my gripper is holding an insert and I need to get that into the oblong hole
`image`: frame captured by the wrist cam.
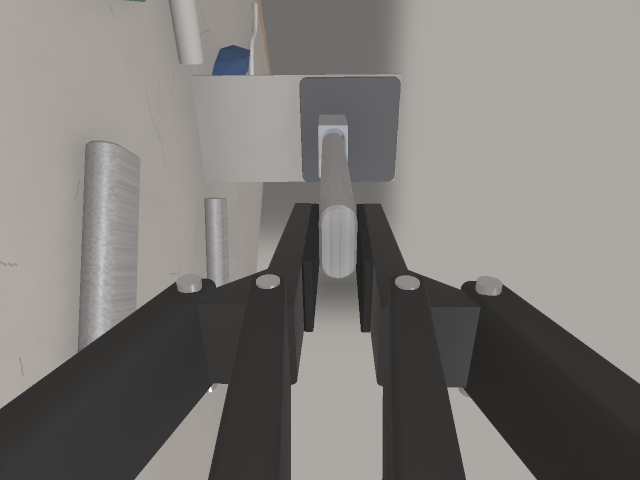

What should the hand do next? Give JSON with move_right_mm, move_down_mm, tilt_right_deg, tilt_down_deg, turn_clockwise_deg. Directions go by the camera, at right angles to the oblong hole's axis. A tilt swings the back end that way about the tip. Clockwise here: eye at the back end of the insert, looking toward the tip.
{"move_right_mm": 0.1, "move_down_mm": 0.0, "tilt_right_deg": 0, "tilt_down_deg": 0, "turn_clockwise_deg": 0}
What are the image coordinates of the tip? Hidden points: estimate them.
(333, 155)
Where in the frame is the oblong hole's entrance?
(333, 152)
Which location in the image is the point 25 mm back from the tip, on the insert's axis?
(333, 168)
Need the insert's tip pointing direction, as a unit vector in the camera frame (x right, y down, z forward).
[0.01, -0.44, 0.90]
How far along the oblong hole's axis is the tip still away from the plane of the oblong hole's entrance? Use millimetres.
Unclear when looking along the axis: roughly 0 to 21 mm. A look from the side would help.
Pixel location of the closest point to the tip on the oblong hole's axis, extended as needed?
(333, 155)
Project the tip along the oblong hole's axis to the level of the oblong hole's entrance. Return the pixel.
(332, 152)
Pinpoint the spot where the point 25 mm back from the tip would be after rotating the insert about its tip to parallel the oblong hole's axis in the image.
(333, 168)
